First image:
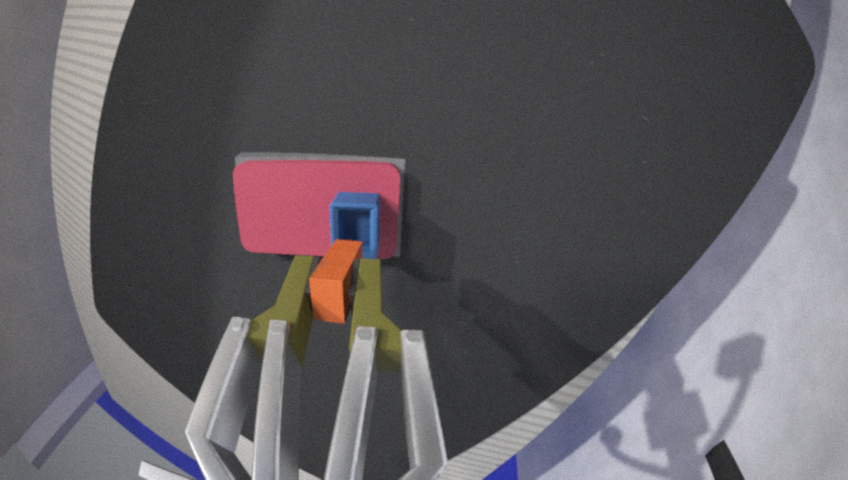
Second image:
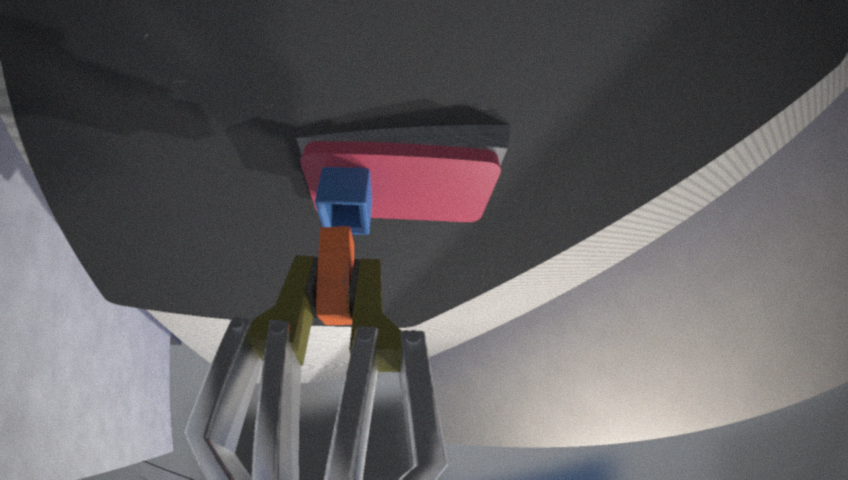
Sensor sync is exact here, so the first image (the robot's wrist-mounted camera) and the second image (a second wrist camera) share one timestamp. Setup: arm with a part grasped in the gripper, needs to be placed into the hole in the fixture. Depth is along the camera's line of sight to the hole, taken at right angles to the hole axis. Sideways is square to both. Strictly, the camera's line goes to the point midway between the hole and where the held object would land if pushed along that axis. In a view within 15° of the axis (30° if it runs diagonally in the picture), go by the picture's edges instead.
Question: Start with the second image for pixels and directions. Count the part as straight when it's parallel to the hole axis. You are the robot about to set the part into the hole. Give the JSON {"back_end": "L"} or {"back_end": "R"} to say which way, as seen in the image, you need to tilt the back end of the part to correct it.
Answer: {"back_end": "L"}
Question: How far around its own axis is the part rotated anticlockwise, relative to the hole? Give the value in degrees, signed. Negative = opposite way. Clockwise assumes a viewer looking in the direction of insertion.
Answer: 0.0
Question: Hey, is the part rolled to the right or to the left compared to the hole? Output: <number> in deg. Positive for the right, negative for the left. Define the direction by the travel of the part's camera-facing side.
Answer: 0.0
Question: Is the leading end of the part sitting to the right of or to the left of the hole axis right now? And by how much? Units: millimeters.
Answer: Left, 1.3 mm
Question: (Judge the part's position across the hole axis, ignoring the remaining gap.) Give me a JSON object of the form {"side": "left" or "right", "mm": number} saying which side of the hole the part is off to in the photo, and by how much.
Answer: {"side": "left", "mm": 1.3}
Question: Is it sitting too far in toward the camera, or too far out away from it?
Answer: Too far in toward the camera
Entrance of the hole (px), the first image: (353, 232)
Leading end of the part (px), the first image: (349, 258)
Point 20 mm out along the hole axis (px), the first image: (347, 251)
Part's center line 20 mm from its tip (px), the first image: (338, 280)
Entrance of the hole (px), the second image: (343, 219)
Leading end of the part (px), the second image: (338, 236)
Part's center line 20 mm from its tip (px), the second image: (336, 281)
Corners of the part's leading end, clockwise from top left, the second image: (320, 227), (349, 226), (354, 245), (327, 246)
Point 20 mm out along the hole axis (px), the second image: (338, 259)
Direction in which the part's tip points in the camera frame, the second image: [-0.08, -0.90, 0.43]
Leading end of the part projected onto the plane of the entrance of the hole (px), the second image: (341, 210)
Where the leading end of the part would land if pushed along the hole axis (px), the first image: (353, 246)
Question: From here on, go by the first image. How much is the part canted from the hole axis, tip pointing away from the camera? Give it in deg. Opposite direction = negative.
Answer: 0.0
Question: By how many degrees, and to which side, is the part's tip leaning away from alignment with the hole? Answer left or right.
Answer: 5.1 degrees, right
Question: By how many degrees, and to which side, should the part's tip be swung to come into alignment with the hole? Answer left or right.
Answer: 5.1 degrees, left
